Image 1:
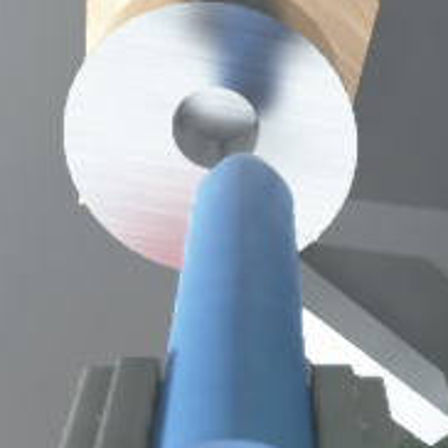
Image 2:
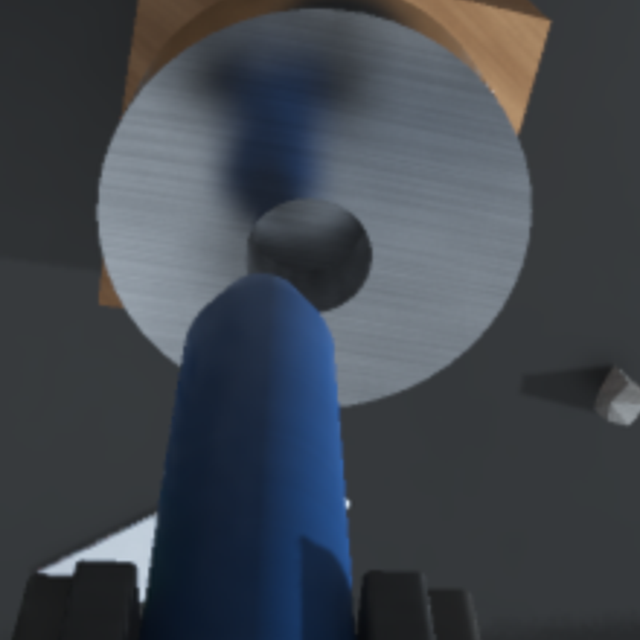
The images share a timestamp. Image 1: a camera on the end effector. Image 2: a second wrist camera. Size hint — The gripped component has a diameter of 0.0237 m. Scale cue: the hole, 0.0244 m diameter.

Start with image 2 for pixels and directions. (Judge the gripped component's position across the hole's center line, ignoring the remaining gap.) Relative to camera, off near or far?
Near
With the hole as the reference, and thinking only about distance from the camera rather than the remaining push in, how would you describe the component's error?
Closer to the camera than the target
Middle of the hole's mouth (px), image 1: x=215, y=130
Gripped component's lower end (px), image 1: x=244, y=180
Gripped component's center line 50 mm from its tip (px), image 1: x=239, y=296
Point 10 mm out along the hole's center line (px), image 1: x=214, y=144
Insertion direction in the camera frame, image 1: [-0.05, -0.58, 0.82]
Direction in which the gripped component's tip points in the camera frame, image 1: [-0.05, -0.58, 0.82]
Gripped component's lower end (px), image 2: x=261, y=313
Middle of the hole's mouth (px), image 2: x=308, y=257
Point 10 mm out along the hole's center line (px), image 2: x=309, y=280
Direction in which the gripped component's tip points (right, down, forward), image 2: [-0.05, -0.58, 0.82]
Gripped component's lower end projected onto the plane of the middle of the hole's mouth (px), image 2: x=264, y=248
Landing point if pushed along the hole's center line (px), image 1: x=246, y=136
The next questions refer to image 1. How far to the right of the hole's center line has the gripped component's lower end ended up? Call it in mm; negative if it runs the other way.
8.6
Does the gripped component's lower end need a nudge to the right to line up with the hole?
No
